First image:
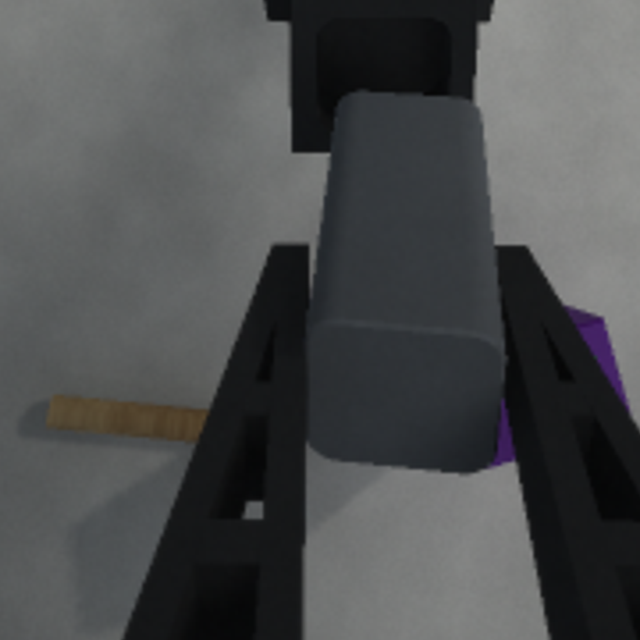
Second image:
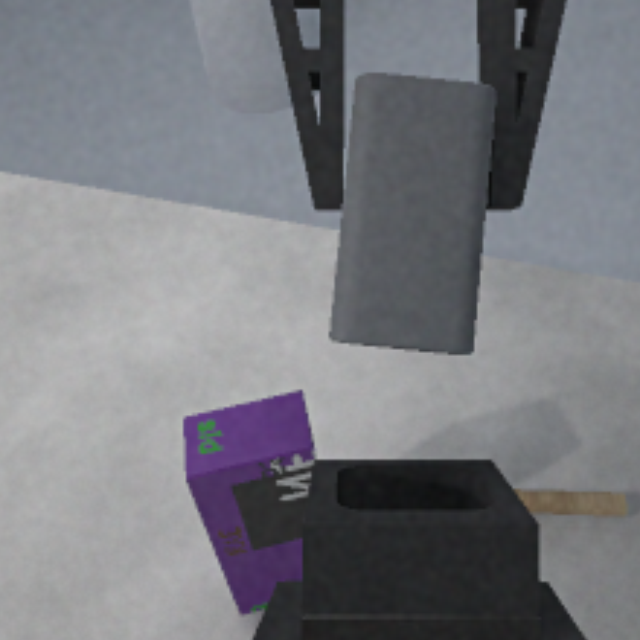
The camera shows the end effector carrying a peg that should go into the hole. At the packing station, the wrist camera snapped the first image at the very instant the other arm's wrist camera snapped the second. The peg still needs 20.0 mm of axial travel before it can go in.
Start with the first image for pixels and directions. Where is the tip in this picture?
[407, 152]
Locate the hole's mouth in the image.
[383, 76]
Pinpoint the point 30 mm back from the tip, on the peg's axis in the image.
[403, 353]
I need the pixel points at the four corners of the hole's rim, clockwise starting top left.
[315, 16], [453, 17], [447, 133], [315, 133]
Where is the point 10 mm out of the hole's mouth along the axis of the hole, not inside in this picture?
[387, 117]
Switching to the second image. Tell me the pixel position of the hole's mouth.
[410, 485]
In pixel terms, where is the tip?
[397, 343]
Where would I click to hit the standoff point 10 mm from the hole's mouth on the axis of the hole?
[410, 413]
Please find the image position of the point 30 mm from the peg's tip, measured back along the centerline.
[418, 131]
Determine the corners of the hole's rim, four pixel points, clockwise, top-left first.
[337, 465], [472, 465], [500, 510], [335, 510]
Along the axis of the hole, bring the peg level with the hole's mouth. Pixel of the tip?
[398, 490]
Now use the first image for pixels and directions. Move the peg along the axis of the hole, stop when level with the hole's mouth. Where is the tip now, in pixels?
[395, 66]
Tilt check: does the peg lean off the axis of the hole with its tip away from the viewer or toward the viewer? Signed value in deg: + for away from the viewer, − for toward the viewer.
-1
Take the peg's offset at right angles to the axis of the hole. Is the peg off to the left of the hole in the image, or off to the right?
It's off to the right.
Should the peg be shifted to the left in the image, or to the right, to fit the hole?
It should be shifted to the left.
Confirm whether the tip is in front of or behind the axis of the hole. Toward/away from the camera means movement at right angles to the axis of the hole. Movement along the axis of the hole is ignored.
In front
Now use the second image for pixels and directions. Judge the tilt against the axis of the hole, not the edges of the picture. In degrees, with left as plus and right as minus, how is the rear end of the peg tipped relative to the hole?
-6°
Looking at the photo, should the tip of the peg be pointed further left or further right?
It should be pointed further right.
